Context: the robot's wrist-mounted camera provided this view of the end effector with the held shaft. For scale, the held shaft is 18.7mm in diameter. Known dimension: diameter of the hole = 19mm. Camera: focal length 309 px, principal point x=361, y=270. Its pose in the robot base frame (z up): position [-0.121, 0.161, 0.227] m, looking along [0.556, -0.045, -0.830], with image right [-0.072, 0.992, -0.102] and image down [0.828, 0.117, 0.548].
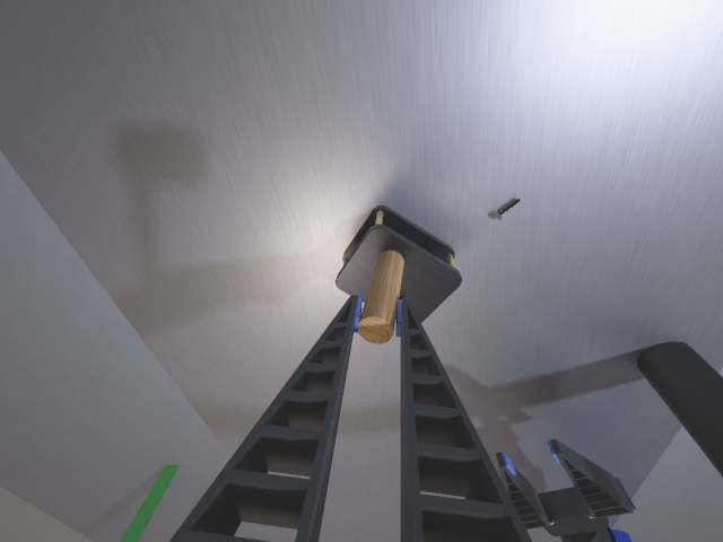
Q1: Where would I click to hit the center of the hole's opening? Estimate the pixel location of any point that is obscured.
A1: x=392, y=292

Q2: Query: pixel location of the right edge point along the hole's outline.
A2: x=405, y=293

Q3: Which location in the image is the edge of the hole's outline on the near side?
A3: x=393, y=282

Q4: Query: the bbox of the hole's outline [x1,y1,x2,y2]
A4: [380, 282, 405, 302]

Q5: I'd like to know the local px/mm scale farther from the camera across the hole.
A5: 1.1

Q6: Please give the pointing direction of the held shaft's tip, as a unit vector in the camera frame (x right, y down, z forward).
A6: [0.19, -0.53, 0.82]

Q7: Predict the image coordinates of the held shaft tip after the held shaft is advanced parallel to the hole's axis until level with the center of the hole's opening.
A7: x=390, y=261

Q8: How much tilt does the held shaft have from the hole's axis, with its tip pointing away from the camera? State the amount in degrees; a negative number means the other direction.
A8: 1

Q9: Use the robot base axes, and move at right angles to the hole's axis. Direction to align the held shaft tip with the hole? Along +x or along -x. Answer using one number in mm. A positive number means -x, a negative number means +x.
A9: -27

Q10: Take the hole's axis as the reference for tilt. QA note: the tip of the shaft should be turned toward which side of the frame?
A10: Left

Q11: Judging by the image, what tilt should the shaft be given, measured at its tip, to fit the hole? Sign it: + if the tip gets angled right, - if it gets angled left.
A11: -5°

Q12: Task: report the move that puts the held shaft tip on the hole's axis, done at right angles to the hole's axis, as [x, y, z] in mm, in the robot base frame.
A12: [27.4, 4.8, 0.0]

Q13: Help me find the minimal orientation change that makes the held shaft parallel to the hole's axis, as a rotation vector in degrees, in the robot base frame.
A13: [-5, 0, 0]

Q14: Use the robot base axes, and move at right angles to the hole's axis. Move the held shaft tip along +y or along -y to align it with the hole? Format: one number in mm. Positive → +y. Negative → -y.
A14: 5

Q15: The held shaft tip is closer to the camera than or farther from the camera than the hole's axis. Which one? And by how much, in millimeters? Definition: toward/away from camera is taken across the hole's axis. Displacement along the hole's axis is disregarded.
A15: 28 mm closer

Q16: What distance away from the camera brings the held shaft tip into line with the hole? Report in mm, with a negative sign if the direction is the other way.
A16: 28
